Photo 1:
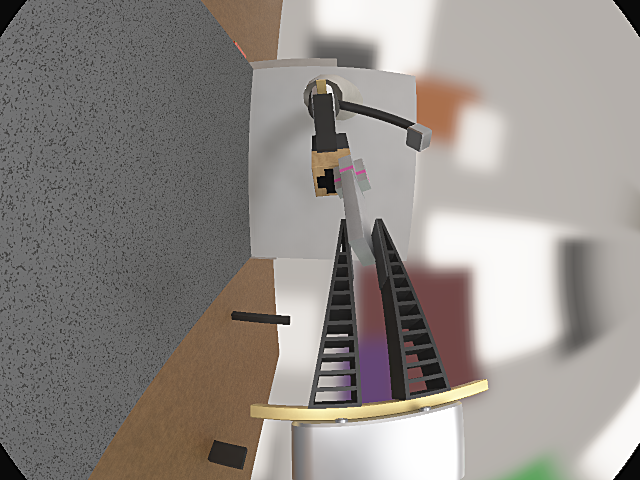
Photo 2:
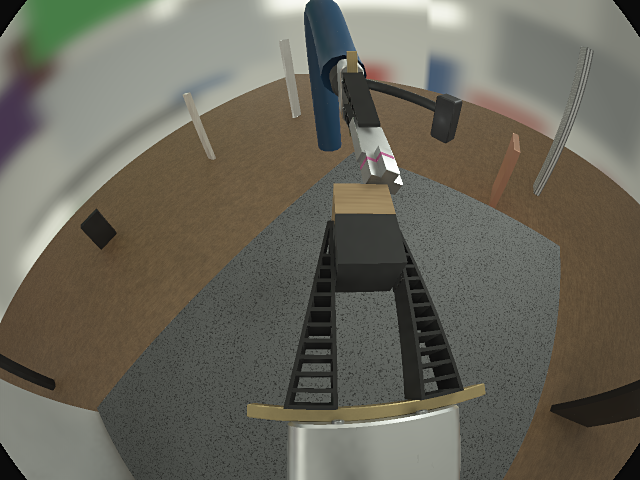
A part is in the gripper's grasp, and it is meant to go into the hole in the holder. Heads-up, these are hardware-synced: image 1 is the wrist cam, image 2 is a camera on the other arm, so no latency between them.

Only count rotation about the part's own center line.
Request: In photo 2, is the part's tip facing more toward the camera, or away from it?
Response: Toward
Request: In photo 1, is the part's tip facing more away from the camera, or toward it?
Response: Away
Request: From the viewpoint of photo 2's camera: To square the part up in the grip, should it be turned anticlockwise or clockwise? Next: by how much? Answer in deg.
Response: Anticlockwise, 24.0 degrees
